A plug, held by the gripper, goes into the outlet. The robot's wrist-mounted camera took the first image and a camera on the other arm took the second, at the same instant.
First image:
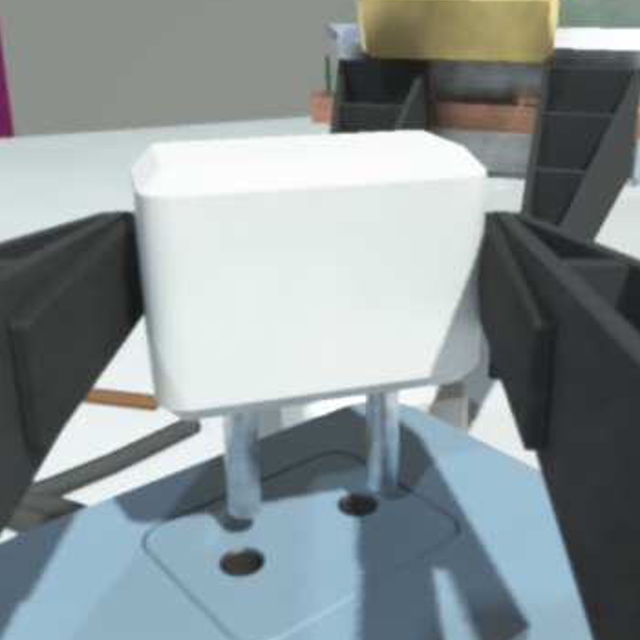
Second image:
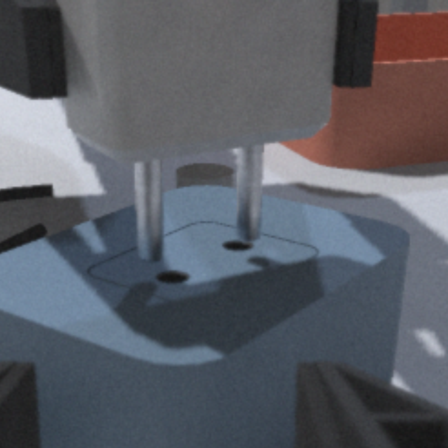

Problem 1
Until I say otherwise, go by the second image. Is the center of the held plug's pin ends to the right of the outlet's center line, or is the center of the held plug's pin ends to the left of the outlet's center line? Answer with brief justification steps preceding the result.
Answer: Bottom at [201, 248], outlet at [206, 260]
Gap along the axis ≈ 3.3 mm
Pushed straight in, it lands at [201, 266]
Its miss has a component of 5.3 px to the left
Scale that way ≈ 5.76 px/mm
Offset = 5.3 / 5.76 = 0.9 mm
Answer: Left

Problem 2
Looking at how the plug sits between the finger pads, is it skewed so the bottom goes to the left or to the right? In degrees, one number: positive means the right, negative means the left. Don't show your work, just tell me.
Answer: 0

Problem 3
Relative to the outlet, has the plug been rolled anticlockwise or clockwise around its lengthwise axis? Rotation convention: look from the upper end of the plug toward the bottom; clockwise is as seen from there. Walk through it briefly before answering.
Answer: Across its bottom, its midline runs from [140, 260] to [258, 237]
Matched to the outlet, that would run from [158, 268] to [240, 230]
So it's rolled about 23° clockwise
Answer: Clockwise

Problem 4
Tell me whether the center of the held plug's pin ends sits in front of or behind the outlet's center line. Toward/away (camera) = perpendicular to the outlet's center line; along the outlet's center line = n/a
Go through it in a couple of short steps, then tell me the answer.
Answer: The second image: bottom at [201, 248], outlet at [206, 260]
The first image: bottom at [315, 498], outlet at [302, 531]
Let g be the gap along the axis, d the offset away from the second image's camera, and s the offset to the right in the second image
s ≈ -0.9 mm
In the second image it looks 2.0 mm out along the axis: 0.93 g + 0.36 d = 2.0
In the first image it looks 4.1 mm out along the axis: 0.81 g - 0.55 d + 0.17 s = 4.1
Solving: g = 3.3 mm, d = -2.9 mm
Answer: In front

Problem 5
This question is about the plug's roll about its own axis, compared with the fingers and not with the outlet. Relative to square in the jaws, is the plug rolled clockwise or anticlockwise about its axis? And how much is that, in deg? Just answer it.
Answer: Anticlockwise, 18 degrees

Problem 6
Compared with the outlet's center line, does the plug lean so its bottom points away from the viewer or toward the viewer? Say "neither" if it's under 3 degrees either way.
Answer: neither
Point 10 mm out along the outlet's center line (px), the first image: [301, 465]
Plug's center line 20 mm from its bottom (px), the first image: [311, 362]
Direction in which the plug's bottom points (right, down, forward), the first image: [0.00, 0.95, 0.32]
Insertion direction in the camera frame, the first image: [0.00, 0.95, 0.32]
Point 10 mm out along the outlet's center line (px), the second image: [206, 204]
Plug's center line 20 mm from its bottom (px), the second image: [200, 127]
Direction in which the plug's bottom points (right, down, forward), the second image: [-0.01, 0.85, 0.53]
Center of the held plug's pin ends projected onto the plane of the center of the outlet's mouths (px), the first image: [315, 519]

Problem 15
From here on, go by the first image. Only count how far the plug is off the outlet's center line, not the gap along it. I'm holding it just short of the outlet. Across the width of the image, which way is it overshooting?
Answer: To the right.
